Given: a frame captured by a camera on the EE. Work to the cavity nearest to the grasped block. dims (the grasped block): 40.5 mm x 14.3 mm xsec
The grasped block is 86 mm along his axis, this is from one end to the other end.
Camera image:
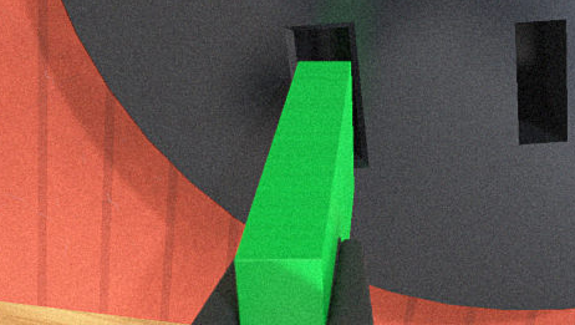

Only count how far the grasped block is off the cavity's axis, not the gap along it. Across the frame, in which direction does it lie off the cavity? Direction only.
right

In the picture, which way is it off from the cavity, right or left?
right

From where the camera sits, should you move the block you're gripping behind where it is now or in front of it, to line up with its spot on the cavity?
In front

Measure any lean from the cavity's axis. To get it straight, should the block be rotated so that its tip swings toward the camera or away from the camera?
Away from the camera

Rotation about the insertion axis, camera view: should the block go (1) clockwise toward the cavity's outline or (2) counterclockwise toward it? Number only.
2

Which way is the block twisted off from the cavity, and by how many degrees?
Clockwise, 5°

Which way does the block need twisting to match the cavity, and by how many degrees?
Counterclockwise, 5°
